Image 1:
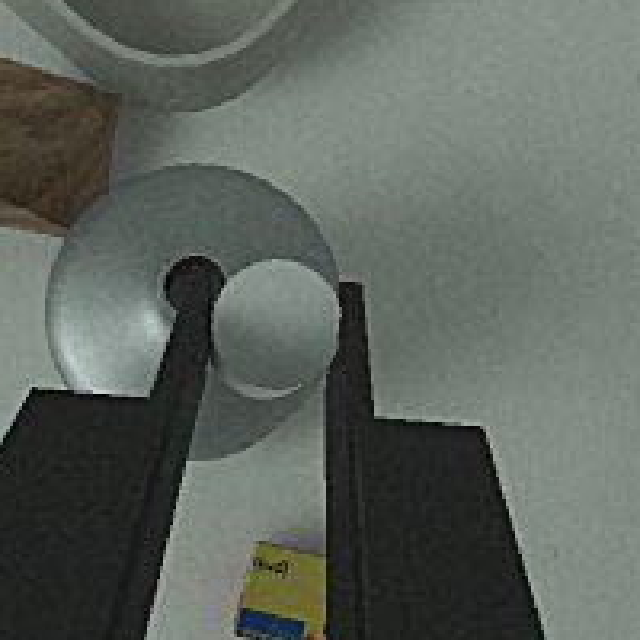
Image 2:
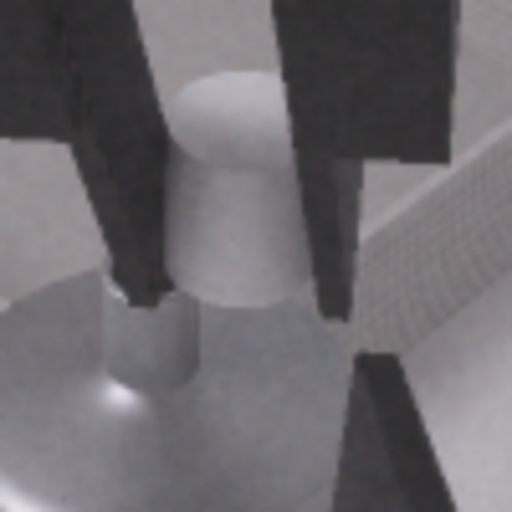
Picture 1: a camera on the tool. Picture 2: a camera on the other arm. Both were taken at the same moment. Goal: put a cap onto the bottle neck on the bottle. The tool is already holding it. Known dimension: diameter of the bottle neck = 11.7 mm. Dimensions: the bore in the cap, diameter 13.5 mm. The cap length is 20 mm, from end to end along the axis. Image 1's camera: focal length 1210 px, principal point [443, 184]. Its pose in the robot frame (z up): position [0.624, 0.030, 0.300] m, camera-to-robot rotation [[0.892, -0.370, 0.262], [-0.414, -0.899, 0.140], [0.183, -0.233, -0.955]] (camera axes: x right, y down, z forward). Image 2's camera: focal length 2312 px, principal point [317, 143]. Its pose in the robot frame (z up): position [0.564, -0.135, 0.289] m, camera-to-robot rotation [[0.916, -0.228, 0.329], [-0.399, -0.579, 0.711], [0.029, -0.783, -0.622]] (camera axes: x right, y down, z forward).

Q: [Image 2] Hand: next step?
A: Swing the cap's back end 2° left, pivoting on its leading end. Move the cap 10.2 mm left and 10.1 mm away from the camera. Then guide it straight on.
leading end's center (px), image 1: [265, 339]
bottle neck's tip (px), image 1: [195, 286]
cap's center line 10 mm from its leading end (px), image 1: [271, 331]
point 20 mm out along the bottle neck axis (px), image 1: [193, 264]
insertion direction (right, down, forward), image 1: [-0.18, 0.23, 0.95]
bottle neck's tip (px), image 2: [150, 268]
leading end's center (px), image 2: [239, 257]
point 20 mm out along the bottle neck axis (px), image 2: [147, 135]
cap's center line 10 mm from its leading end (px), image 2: [243, 188]
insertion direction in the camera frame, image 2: [-0.03, 0.78, 0.62]
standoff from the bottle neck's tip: 10.5 mm
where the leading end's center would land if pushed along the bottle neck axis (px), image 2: [238, 326]
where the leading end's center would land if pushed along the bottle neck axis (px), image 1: [262, 346]
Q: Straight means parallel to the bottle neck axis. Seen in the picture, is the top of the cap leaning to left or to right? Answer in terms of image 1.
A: right
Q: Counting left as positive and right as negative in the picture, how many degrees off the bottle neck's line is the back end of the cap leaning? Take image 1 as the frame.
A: -2°
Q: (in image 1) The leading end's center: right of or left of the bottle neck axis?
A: right
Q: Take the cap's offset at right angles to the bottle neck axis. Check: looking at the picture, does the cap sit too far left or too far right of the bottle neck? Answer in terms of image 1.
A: Too far right
